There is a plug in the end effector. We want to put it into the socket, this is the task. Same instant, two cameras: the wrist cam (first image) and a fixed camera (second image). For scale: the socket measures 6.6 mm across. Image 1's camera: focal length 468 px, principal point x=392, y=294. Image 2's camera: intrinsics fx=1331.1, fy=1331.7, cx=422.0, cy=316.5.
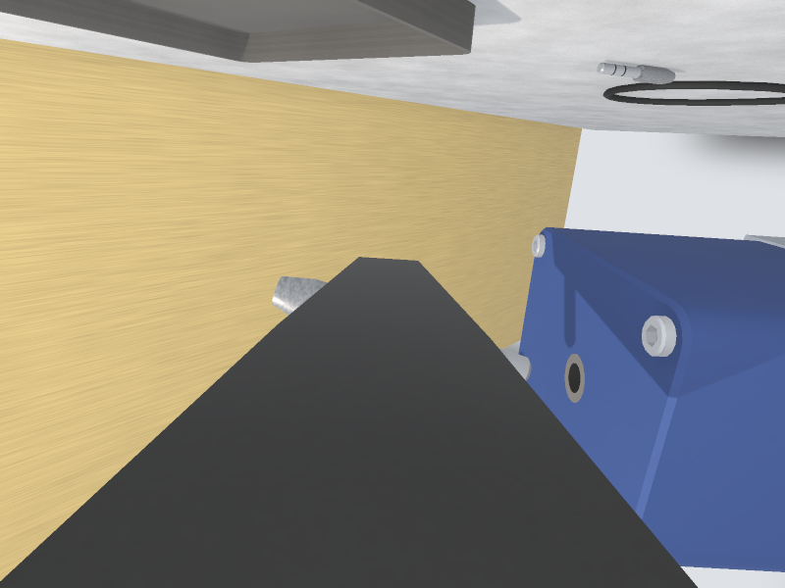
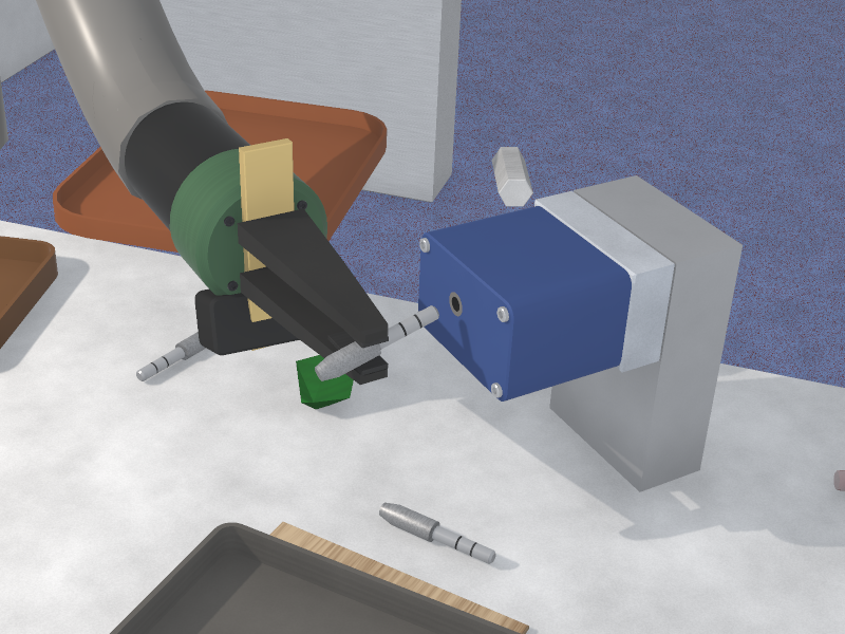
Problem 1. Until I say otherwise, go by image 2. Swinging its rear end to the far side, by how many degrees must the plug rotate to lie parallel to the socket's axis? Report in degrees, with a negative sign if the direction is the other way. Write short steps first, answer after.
If it were straight, the plug would be seen about 63° from end-on
It's seen about 73° from end-on
Its rear end leans 73 - 63 = 10° to the far side, so its tip points to the near side
Answer: -10
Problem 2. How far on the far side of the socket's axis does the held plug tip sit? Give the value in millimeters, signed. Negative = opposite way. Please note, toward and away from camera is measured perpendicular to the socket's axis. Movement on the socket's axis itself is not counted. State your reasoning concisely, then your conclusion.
Image 2: tip at x=436, y=311, socket at x=455, y=304
Image 1: tip at x=526, y=372, socket at x=574, y=377
Let g be the gap along the axis, d the offset away from image 2's camera, and s the offset downward in image 2
s ≈ 0.8 mm
In image 2 it looks 8.6 mm out along the axis: 0.89 g + 0.46 d = 8.6
In image 1 it looks 9.9 mm out along the axis: 0.93 g - 0.37 d + 0.06 s = 9.9
Solving: g = 10.2 mm, d = -1.0 mm
Answer: -1.0
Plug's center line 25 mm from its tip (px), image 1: x=420, y=337
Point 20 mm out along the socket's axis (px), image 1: x=483, y=372
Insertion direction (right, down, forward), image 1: [1.00, 0.06, 0.01]
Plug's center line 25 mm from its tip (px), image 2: x=385, y=338
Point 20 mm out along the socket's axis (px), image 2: x=414, y=315
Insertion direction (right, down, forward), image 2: [0.87, -0.23, 0.44]
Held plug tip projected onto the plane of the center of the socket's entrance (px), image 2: x=457, y=305
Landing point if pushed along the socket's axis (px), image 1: x=572, y=374
